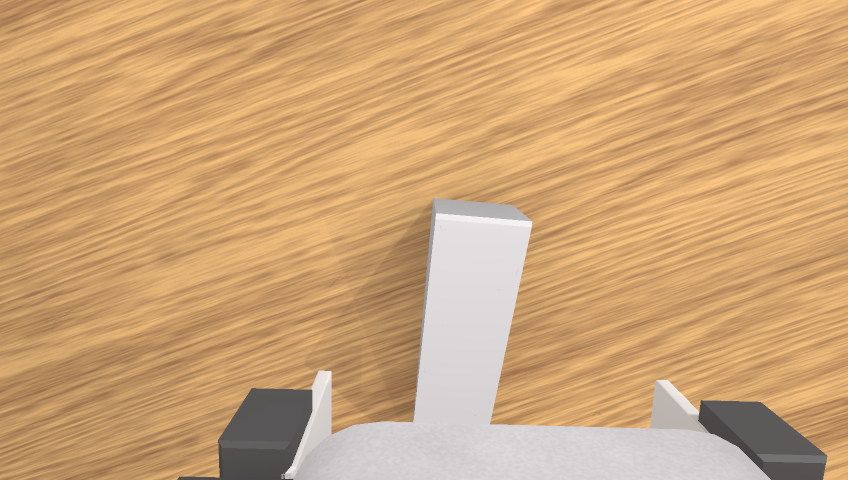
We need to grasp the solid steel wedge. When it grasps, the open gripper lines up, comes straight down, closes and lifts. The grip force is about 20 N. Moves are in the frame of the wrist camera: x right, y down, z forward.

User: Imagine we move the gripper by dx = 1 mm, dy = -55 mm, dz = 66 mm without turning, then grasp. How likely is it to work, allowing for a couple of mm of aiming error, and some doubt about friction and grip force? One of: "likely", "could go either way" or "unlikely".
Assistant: likely

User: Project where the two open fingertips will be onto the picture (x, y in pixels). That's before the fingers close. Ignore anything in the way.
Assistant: (363, 211) and (586, 218)
